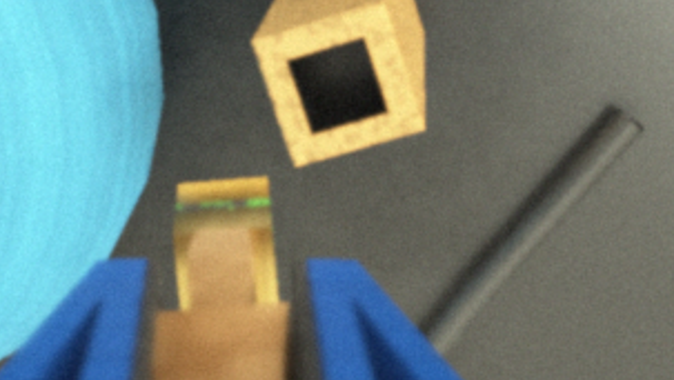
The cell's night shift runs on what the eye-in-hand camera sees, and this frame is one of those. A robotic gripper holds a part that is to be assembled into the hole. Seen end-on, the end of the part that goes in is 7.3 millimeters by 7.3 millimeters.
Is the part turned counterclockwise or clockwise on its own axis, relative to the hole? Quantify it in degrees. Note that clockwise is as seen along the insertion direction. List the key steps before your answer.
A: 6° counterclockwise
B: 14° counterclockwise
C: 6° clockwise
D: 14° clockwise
Across its tip, its midline runs from x=182, y=224 to x=270, y=216
Matched to the hole, that would run from x=185, y=234 to x=268, y=206
So it's rolled about 14° clockwise
Final answer: D

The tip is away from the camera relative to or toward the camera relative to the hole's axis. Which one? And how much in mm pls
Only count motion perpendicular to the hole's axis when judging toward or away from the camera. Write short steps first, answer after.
Tip at x=226, y=220, hole at x=337, y=86
Gap along the axis ≈ 26.5 mm
Pushed straight in, it lands at x=263, y=130
Its miss has a component of 64.7 px away from the camera
Scale that way ≈ 9.49 px/mm
Offset = 64.7 / 9.49 = 6.8 mm
Final answer: away, 6.8 mm

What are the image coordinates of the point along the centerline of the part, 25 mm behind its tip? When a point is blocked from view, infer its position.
x=226, y=364

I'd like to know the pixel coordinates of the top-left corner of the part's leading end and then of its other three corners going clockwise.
x=178, y=182, x=267, y=175, x=274, y=257, x=187, y=264

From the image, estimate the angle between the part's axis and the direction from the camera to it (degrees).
22°

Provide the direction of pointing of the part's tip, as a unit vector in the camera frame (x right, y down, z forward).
[0.00, -0.26, 0.96]

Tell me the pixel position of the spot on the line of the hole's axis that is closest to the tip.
x=317, y=168
